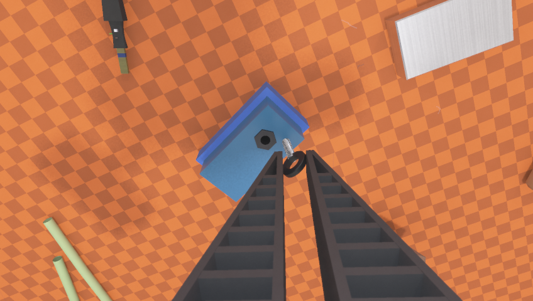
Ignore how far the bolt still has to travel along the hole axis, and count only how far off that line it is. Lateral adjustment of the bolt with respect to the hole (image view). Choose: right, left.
Left
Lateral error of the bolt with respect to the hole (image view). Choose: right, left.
Right
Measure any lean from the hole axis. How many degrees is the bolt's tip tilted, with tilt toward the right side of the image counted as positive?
-5°
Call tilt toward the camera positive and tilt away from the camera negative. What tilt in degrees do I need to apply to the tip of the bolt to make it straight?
-4°
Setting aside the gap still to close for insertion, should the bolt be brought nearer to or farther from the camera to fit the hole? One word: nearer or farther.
nearer
